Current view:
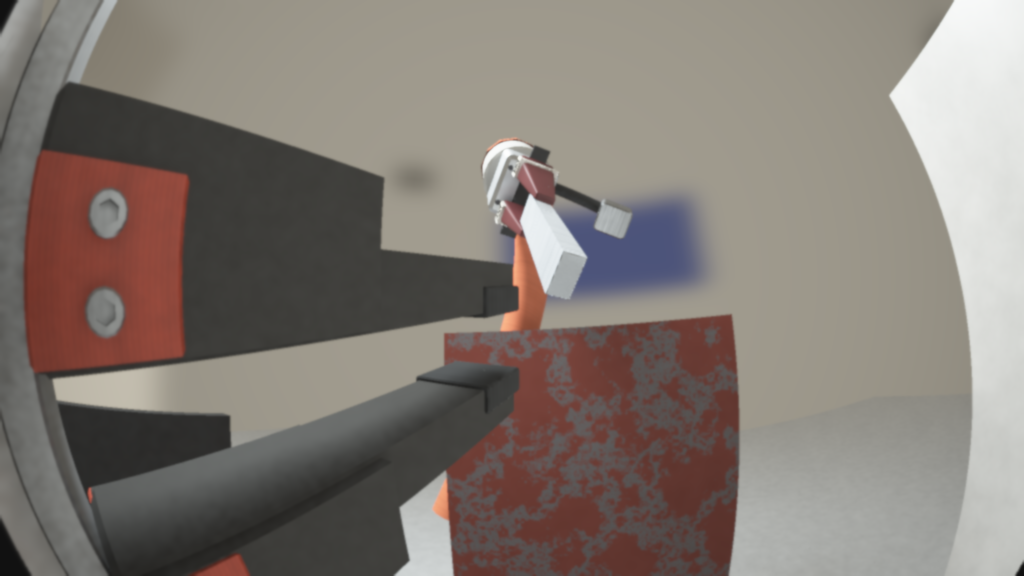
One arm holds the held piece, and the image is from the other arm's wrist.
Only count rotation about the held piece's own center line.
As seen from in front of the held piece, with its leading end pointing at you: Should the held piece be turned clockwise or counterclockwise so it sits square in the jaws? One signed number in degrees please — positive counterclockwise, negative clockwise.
-2

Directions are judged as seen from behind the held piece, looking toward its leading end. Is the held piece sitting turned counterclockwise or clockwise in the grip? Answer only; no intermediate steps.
Clockwise
